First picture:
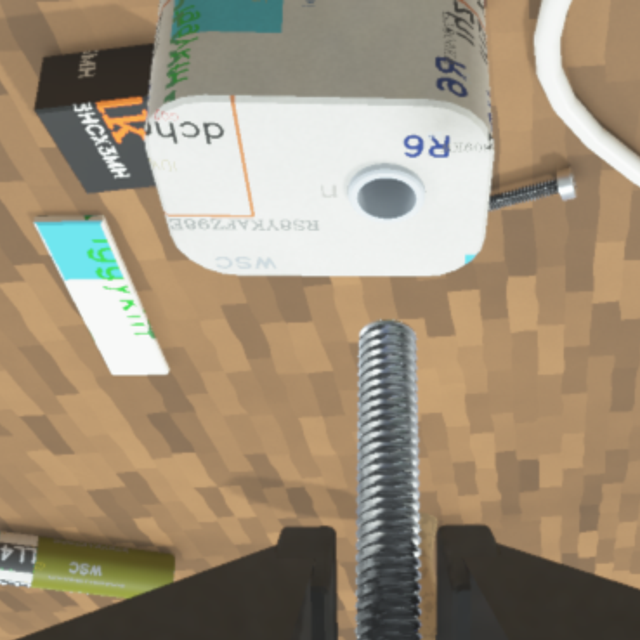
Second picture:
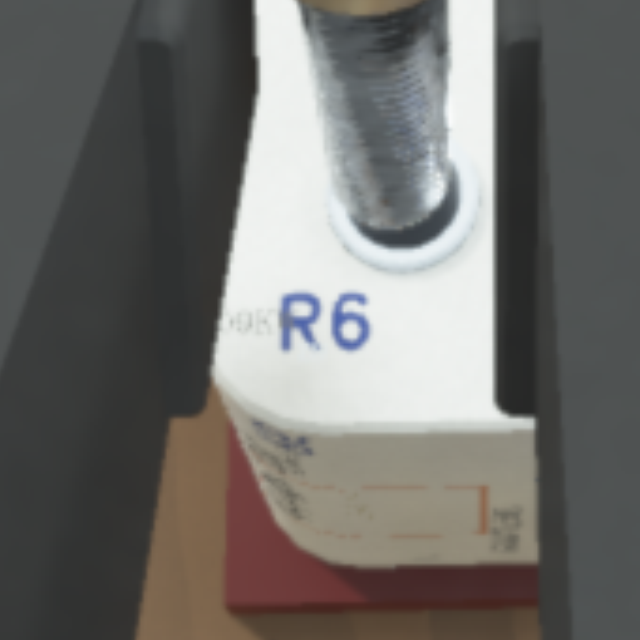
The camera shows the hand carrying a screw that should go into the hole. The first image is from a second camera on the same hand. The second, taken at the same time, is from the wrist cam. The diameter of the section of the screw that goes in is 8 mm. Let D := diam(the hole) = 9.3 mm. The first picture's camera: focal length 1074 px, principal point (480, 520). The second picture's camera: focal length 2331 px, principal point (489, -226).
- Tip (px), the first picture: (387, 335)
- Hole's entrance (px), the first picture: (386, 198)
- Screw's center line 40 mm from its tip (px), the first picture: (388, 607)
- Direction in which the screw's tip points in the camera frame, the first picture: [-0.04, -0.89, 0.46]
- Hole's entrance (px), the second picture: (402, 192)
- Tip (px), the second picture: (390, 170)
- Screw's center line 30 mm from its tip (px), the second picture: (375, 15)
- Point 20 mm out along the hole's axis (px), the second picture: (394, 106)
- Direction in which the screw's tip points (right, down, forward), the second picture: [-0.01, 0.43, 0.90]
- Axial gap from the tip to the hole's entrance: 31.1 mm
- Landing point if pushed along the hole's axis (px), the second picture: (403, 297)
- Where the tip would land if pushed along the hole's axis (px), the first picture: (385, 160)
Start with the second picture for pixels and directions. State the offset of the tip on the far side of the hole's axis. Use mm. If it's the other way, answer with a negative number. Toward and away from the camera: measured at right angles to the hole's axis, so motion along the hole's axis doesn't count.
-8.2
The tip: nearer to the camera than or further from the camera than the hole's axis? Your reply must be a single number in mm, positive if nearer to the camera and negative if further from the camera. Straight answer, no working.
8.2
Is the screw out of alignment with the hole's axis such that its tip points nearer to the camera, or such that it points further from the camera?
Further
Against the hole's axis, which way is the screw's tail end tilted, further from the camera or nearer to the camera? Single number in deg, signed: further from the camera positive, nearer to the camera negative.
-2
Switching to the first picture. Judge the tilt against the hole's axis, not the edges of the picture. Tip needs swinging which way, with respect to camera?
Toward the camera.
